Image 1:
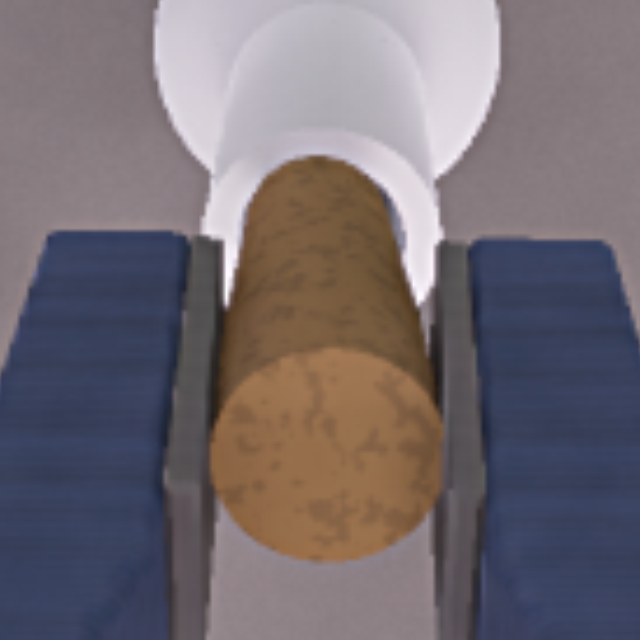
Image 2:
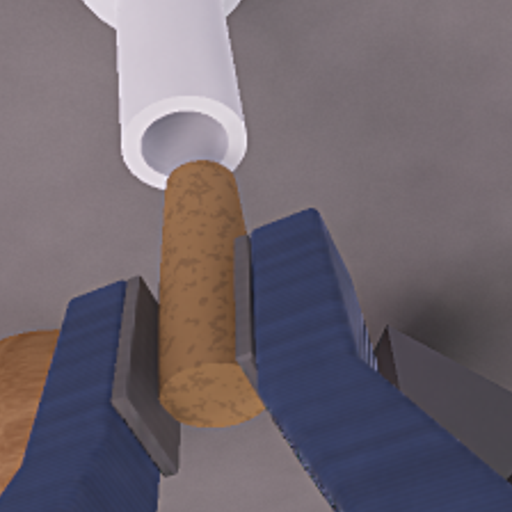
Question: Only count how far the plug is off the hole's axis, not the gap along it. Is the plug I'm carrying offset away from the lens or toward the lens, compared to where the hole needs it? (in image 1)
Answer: It's offset toward the lens.

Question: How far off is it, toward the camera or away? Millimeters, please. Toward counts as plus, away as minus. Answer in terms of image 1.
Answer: +3.9 mm

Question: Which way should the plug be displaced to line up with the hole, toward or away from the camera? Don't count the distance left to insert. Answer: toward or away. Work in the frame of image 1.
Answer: away

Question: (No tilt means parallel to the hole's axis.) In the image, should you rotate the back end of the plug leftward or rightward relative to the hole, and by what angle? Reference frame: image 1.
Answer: Leftward, 2°

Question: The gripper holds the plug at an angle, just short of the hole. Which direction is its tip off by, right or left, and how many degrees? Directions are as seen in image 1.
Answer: Left, 2 degrees

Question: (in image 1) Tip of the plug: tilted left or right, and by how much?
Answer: Left by 2°
